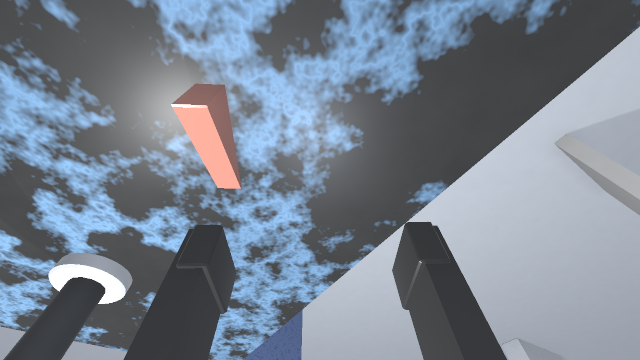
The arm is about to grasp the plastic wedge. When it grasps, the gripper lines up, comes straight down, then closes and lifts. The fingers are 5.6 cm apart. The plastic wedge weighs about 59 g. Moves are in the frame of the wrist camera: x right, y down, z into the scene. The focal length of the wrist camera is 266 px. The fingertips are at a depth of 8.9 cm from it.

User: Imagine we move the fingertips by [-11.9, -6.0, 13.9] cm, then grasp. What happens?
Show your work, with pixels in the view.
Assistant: Open fingertips: [146, 137] and [212, 137]
Their height above the table: 1.9 cm
Way in: a finger hits the plastic wedge at [210, 133].
Answer: A finger hits the plastic wedge on the way in.

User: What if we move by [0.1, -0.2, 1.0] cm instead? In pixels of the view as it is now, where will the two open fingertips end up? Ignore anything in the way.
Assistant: [242, 236] and [391, 234]

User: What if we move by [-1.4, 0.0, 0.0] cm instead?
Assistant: [188, 251] and [355, 248]
